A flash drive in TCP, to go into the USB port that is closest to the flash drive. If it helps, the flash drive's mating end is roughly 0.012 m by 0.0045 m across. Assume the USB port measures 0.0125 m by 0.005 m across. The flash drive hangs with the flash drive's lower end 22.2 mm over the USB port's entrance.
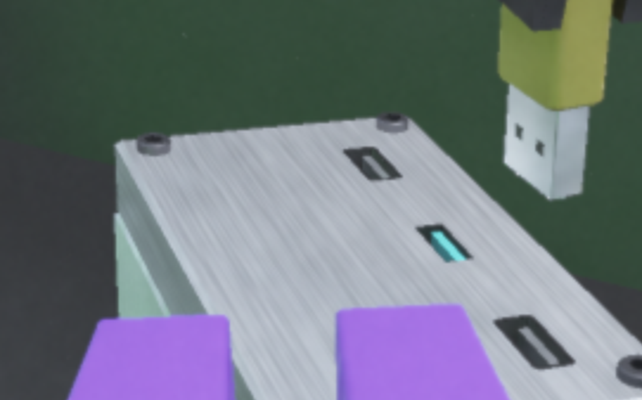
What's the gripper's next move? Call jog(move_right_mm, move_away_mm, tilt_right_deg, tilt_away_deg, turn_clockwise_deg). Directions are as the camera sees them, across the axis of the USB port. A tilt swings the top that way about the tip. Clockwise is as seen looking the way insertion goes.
jog(1.7, -2.7, 3, 2, 3)
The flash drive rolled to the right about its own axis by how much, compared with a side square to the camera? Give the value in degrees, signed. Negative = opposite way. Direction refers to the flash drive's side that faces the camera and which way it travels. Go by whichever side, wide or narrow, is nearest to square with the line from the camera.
32
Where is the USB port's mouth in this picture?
(533, 341)
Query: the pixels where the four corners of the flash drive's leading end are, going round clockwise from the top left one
(503, 163), (534, 157), (582, 194), (550, 200)
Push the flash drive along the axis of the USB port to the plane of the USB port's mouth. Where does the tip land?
(522, 330)
